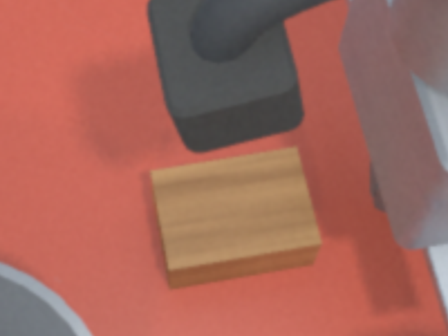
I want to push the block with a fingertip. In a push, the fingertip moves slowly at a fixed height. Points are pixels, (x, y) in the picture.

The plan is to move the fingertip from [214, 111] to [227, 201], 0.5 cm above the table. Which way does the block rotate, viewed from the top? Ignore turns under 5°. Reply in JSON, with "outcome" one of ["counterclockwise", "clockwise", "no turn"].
{"outcome": "no turn"}
